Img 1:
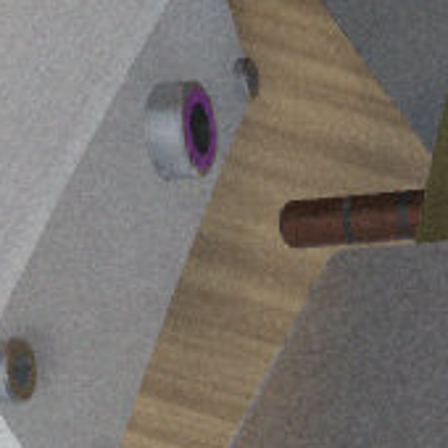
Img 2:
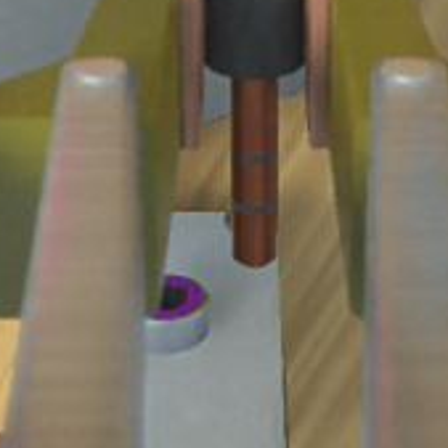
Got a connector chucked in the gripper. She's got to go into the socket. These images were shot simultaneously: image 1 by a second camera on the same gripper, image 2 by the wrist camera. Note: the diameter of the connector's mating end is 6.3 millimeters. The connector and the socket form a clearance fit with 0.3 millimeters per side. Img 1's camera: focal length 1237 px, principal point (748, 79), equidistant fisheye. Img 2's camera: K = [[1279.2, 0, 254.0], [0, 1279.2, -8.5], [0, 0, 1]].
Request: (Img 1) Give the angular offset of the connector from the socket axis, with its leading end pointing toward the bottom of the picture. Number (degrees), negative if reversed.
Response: 0
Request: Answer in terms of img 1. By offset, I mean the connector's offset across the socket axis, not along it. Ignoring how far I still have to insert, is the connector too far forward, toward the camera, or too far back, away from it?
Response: It's too far back.
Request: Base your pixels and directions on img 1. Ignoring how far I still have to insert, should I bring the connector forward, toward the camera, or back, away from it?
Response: I should bring it forward.
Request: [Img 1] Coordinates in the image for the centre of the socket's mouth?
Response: (200, 128)
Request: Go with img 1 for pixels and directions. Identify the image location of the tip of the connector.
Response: (284, 225)
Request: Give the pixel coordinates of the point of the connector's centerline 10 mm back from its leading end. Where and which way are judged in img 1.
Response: (356, 219)
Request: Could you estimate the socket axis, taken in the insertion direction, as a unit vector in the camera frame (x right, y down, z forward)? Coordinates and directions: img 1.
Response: [-0.99, 0.10, -0.04]
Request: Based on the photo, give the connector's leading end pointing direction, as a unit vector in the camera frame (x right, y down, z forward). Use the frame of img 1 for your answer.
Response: [-0.99, 0.10, -0.04]
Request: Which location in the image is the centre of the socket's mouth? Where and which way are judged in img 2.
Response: (165, 297)
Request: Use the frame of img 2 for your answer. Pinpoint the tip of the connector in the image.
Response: (254, 259)
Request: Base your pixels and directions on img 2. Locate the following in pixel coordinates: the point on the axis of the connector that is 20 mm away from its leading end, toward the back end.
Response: (254, 128)
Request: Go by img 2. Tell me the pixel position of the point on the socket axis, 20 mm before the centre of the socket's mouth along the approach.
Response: (161, 173)
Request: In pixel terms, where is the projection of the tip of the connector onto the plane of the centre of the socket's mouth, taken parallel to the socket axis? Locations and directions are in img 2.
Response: (254, 317)
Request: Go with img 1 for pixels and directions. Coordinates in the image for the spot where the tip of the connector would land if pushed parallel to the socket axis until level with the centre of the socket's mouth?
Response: (219, 230)
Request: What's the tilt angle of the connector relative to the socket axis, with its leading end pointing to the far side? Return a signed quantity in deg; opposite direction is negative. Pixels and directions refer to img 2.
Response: 0
